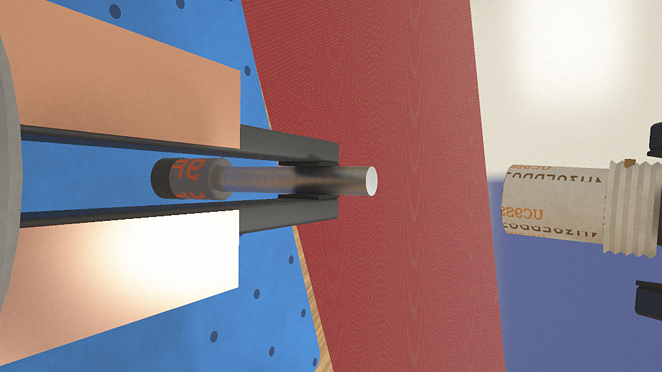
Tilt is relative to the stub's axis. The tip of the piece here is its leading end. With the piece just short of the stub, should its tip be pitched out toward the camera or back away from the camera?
Out toward the camera

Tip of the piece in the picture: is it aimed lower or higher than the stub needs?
higher

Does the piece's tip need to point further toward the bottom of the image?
Yes

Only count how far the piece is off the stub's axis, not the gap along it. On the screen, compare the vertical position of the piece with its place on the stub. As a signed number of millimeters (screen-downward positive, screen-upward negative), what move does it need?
-4.2 mm

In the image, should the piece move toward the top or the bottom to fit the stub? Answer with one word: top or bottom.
top
